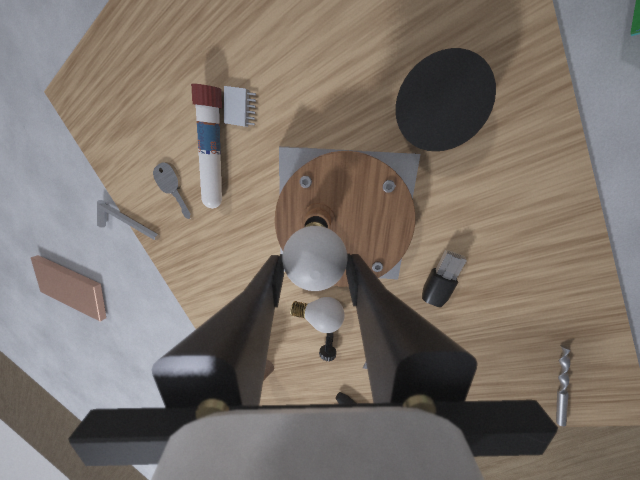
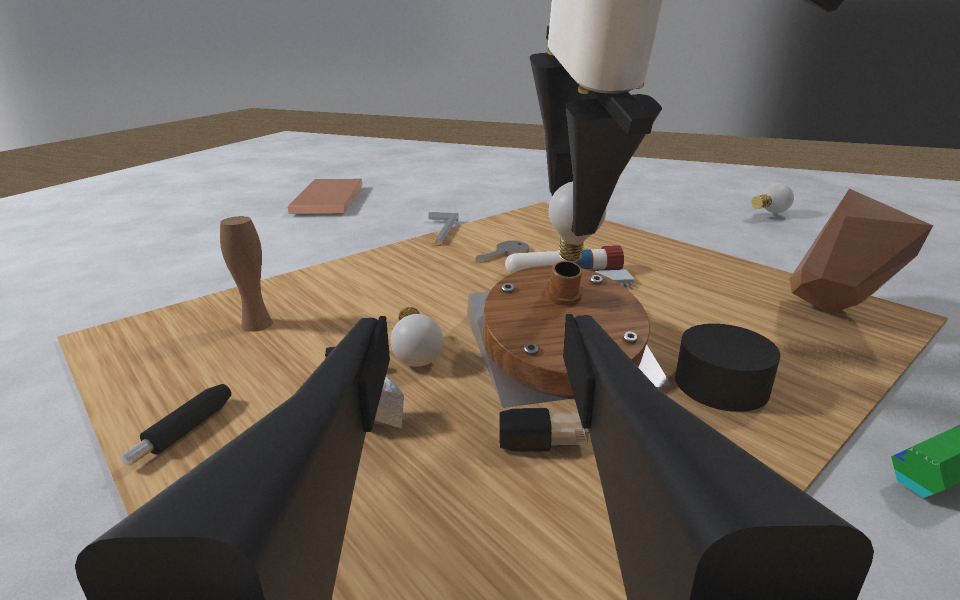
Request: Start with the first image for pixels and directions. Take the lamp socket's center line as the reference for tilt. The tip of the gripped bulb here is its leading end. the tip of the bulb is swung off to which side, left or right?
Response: left
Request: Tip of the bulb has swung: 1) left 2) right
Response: 1
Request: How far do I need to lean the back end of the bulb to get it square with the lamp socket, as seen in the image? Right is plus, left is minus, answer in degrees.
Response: -6°
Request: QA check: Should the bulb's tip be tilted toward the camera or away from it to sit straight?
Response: The tip should be tilted 2° away from the camera.
